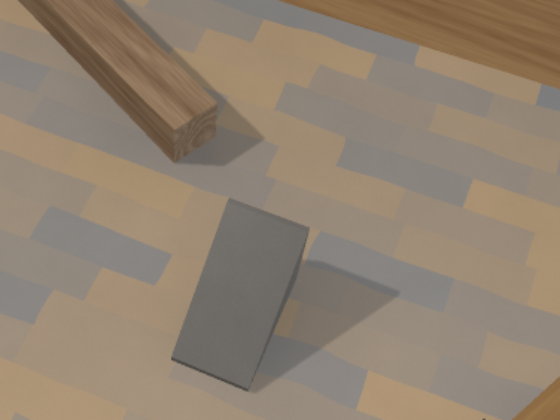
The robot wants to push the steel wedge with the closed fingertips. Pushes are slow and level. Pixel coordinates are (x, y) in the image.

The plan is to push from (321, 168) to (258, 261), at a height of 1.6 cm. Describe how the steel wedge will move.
It slides along with almost no turn.

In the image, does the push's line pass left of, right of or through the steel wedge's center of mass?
Through it

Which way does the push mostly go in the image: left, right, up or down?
down
